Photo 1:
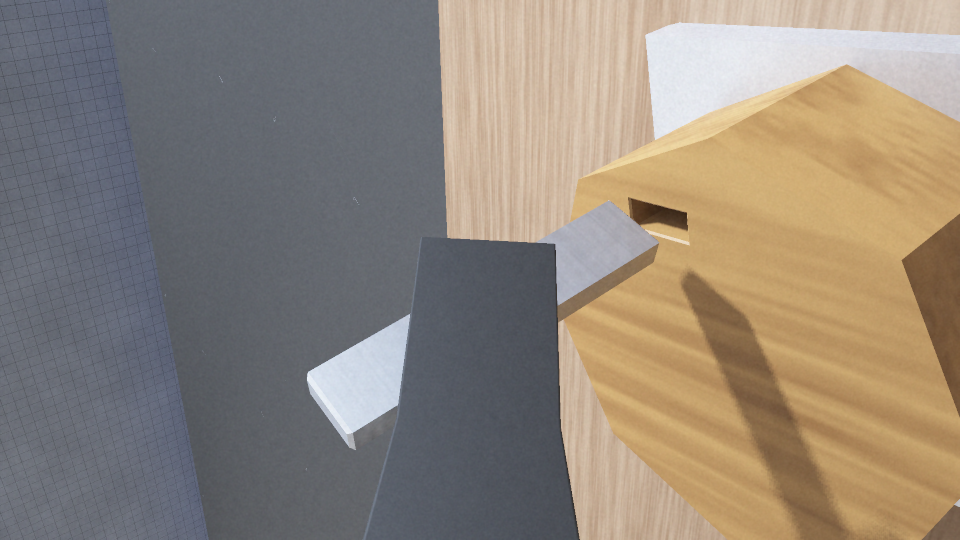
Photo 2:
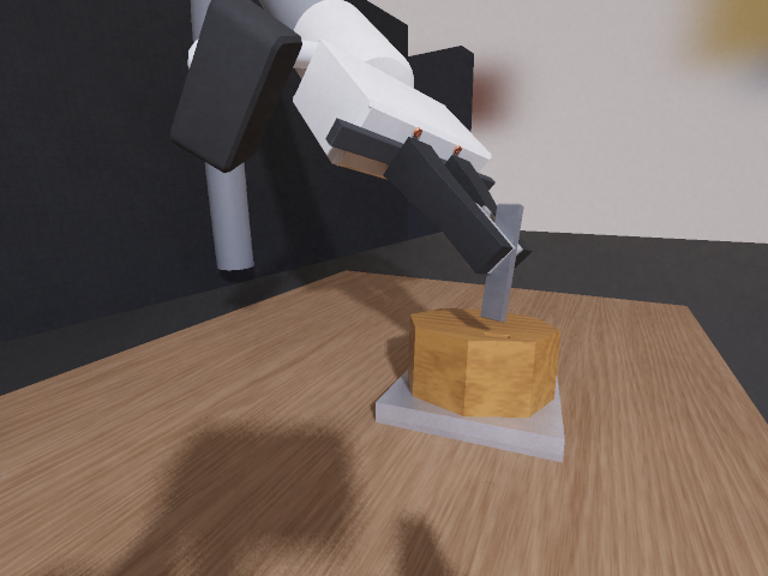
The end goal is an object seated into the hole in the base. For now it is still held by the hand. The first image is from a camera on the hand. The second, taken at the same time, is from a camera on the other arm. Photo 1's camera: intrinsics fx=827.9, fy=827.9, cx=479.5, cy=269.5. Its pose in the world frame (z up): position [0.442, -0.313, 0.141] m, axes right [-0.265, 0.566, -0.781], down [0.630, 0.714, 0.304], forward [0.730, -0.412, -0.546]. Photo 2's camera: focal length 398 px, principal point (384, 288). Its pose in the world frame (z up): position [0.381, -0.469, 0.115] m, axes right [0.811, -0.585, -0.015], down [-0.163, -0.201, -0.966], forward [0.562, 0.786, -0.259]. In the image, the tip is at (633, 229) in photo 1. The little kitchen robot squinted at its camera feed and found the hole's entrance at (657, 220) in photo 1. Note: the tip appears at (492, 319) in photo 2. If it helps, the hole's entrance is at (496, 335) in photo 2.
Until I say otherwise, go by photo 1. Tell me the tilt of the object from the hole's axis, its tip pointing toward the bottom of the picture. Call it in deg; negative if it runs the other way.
-1

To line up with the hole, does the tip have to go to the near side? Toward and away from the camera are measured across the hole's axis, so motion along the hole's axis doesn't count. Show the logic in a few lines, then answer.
Photo 1: tip at (633, 229), hole at (657, 220)
Photo 2: tip at (492, 319), hole at (496, 335)
Let g be the gap along the axis, d the offset away from photo 1's camera, and s the offset downward in photo 1
s ≈ -0.7 mm
In photo 1 it looks 3.7 mm out along the axis: 0.75 g + 0.67 d = 3.7
In photo 2 it looks -2.3 mm across the axis (right is positive): 0.86 d - 0.51 s = -2.3
Solving: g = 7.7 mm, d = -3.1 mm
=> No

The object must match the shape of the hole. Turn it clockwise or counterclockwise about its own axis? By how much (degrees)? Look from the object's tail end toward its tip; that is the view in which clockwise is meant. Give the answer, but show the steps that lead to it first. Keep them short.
Across its tip, its midline runs from (612, 211) to (656, 248)
Matched to the hole, that would run from (612, 221) to (656, 237)
So it's rolled about 25° clockwise
=> Counterclockwise, 25 degrees

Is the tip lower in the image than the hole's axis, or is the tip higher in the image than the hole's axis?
Higher

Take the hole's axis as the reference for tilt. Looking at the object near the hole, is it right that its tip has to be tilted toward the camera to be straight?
No

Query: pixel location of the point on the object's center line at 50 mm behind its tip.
(351, 398)

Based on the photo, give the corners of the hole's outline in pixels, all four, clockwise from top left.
(629, 199), (685, 213), (687, 242), (632, 227)

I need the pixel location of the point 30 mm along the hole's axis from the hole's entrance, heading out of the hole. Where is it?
(518, 302)

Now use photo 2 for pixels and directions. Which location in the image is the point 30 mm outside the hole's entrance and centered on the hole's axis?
(501, 272)

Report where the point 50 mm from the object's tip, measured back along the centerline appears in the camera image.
(509, 211)

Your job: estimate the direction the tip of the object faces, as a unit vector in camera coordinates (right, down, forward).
[-0.12, 0.99, 0.11]

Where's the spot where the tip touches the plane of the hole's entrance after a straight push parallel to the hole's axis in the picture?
(491, 335)

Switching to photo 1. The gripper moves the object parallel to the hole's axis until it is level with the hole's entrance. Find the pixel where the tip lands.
(667, 210)
